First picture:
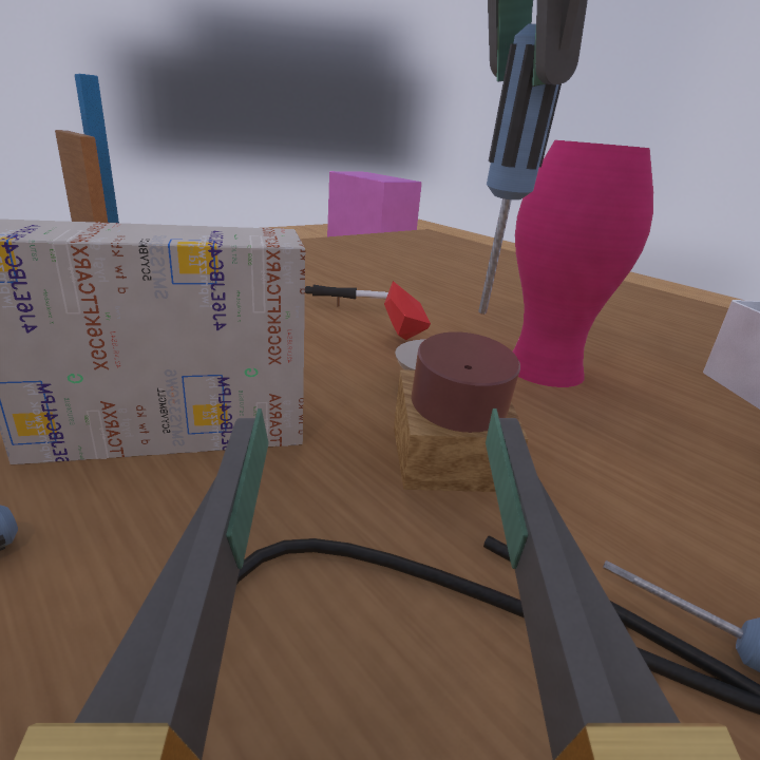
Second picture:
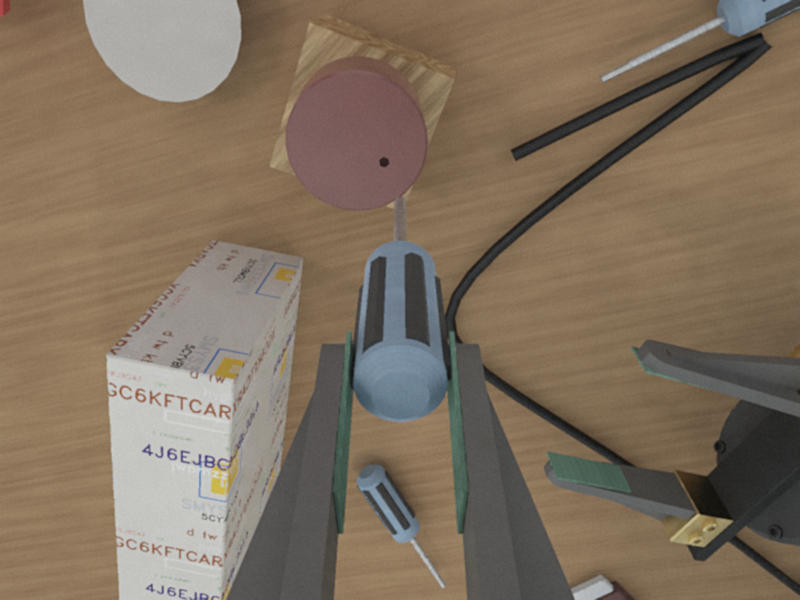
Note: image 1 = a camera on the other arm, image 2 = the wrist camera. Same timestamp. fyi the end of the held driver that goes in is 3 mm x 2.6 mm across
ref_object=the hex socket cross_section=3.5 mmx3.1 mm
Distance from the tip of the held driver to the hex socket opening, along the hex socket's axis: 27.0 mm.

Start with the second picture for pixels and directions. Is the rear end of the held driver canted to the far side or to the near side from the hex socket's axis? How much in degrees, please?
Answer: Near side, 1 degree
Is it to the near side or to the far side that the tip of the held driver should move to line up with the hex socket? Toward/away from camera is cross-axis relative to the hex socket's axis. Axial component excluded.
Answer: Near side
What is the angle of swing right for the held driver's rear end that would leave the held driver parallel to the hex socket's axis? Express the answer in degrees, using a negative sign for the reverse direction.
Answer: 1
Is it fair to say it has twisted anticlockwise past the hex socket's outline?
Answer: Yes
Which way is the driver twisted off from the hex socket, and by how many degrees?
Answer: Counterclockwise, 20°
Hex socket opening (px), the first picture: (468, 367)
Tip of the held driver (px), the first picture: (482, 312)
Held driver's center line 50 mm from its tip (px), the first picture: (513, 169)
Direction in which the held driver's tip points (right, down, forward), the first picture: [-0.09, 0.84, 0.53]
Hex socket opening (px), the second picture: (384, 162)
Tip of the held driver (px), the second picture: (400, 200)
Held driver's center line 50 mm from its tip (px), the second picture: (400, 284)
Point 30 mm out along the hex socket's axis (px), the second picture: (384, 196)
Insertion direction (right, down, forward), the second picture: [-0.02, -0.50, 0.87]
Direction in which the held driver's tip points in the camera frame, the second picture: [0.00, -0.48, 0.88]
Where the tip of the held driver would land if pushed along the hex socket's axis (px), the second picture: (398, 169)
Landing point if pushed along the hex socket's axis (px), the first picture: (469, 373)
